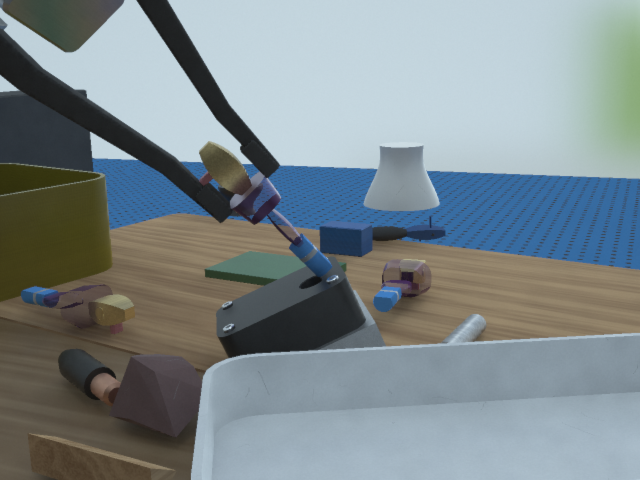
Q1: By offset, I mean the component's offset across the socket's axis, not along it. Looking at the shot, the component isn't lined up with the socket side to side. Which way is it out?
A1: Right
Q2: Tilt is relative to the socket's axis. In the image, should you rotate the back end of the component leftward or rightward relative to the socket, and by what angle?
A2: Rightward, 19°
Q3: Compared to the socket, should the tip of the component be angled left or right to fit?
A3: Left.
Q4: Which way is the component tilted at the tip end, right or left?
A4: Right
